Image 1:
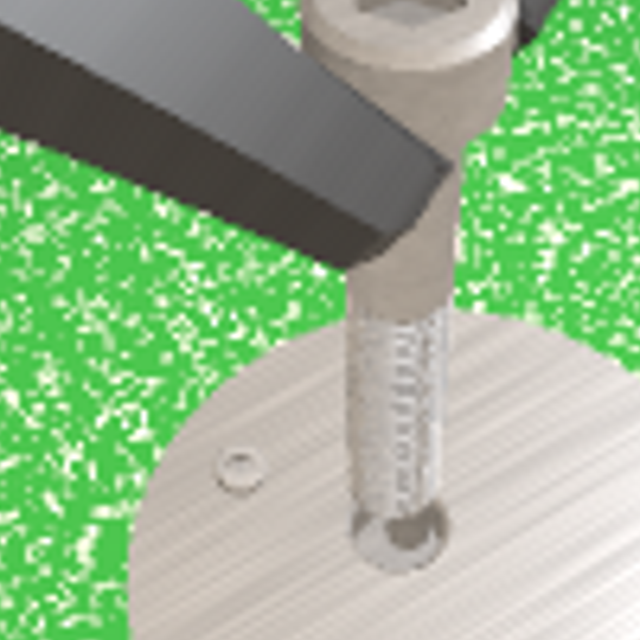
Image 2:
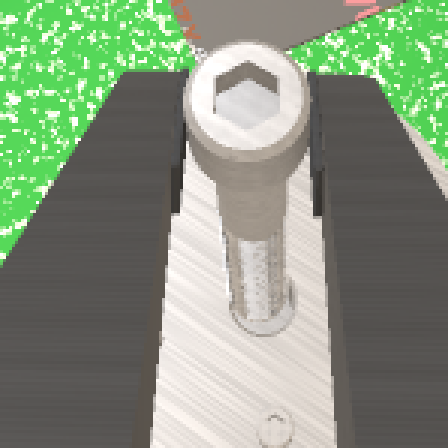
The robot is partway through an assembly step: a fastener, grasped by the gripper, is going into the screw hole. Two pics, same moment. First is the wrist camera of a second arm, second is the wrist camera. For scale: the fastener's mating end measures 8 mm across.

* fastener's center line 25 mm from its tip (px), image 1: [398, 305]
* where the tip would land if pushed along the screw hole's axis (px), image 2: [256, 306]
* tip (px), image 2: [257, 290]
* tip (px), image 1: [393, 482]
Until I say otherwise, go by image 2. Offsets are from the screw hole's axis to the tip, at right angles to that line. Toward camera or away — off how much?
1 mm toward the camera.
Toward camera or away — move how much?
1 mm away from the camera.
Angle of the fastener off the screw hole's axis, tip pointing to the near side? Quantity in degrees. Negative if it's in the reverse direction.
-1
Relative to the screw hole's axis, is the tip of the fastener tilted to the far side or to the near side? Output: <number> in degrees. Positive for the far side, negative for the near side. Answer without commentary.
1
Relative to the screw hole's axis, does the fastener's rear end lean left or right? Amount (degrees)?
2° left
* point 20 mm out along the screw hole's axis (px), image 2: [265, 239]
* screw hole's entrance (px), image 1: [397, 524]
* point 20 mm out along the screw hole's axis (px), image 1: [404, 407]
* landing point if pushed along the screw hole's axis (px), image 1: [391, 513]
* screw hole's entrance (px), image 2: [262, 298]
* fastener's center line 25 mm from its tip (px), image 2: [253, 216]
